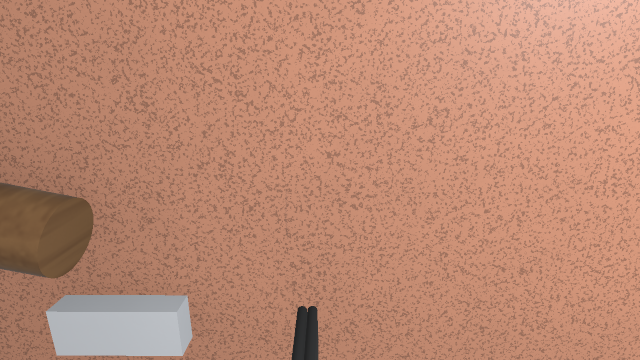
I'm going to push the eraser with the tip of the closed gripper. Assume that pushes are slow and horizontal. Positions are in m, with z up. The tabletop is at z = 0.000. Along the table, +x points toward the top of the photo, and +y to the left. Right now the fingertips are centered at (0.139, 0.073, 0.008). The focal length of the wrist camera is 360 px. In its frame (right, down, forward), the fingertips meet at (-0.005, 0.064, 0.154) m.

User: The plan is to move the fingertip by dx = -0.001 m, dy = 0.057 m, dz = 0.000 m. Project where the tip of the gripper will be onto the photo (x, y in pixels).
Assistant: (175, 328)

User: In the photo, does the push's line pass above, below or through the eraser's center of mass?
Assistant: Through it

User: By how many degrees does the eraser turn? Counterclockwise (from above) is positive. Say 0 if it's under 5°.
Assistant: 0
